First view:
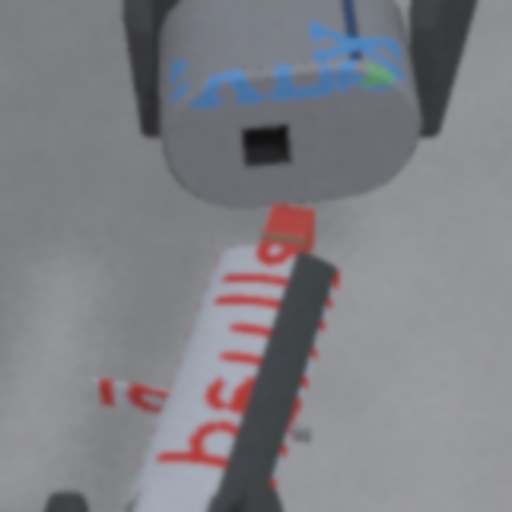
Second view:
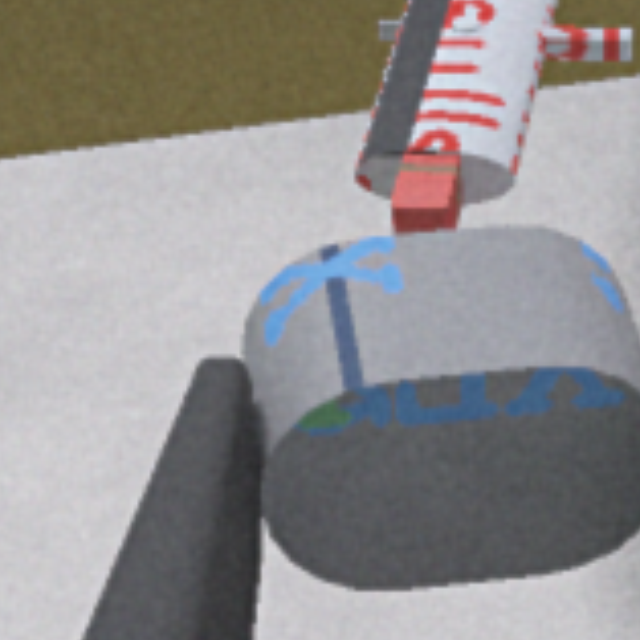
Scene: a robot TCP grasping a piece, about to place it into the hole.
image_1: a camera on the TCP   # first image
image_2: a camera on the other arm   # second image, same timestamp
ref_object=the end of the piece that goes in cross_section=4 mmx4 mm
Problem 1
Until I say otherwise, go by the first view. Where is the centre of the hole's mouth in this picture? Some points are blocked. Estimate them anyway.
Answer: [266, 146]
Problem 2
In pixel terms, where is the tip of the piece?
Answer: [294, 222]
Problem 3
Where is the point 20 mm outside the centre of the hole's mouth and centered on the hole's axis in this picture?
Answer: [279, 280]
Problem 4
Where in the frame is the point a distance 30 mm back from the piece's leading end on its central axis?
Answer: [218, 445]
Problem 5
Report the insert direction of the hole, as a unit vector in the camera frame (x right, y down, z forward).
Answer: [-0.05, -0.78, 0.62]
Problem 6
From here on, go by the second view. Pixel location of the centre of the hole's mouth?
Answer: [473, 332]
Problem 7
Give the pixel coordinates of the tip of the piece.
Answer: [420, 230]
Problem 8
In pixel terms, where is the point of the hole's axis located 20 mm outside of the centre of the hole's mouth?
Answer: [433, 173]
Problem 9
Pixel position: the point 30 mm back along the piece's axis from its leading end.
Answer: [478, 15]
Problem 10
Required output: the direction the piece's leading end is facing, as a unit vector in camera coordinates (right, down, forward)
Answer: [-0.13, 0.66, -0.74]
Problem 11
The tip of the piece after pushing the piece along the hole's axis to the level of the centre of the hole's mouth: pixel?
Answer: [443, 331]
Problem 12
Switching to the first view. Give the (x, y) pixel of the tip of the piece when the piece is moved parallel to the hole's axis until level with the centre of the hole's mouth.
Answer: [286, 141]
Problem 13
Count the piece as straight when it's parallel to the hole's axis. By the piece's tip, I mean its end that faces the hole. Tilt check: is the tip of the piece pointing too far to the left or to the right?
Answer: right
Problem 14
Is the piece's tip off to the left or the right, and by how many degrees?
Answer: The right, 16°
